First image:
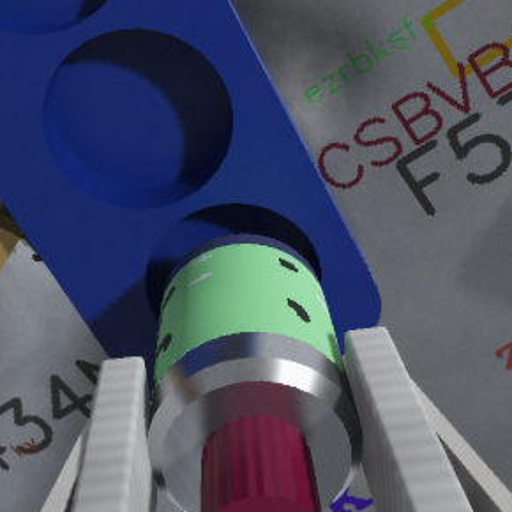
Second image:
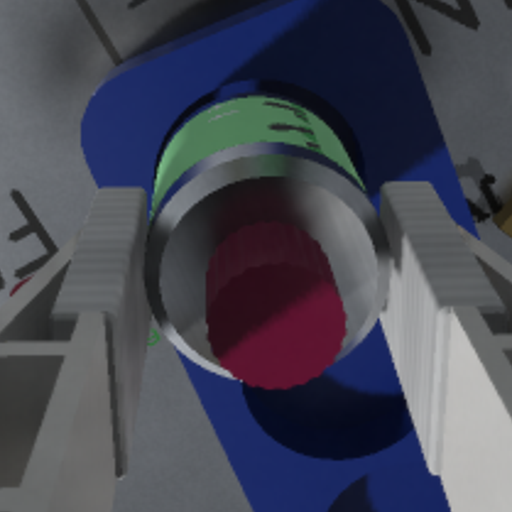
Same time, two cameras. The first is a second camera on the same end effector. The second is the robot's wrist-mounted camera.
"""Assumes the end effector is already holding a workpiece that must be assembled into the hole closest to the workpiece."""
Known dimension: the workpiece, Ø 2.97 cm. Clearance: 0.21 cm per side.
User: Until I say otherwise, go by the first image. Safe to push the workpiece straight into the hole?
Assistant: Yes. It's lined up and straight, so guide it straight in.

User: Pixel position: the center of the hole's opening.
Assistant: x=233, y=283

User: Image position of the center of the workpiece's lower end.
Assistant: x=241, y=299

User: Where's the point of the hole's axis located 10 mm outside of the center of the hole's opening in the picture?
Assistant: x=236, y=315

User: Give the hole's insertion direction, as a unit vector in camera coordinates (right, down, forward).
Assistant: [-0.01, -0.29, 0.96]

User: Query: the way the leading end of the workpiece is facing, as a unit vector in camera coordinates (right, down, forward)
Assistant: [-0.01, -0.28, 0.96]

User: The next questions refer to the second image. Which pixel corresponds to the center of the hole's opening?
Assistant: x=259, y=183

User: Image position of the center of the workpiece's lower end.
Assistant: x=252, y=182

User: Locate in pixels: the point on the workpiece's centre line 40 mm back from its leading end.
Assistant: x=270, y=292

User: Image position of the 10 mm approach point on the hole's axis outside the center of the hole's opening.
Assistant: x=263, y=204

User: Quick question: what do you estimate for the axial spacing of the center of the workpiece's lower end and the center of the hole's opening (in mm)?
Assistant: 3.5 mm

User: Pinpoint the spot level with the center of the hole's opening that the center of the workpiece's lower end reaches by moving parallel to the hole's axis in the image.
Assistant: x=251, y=175

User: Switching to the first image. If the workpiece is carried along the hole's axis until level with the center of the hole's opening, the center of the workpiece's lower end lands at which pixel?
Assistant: x=240, y=288
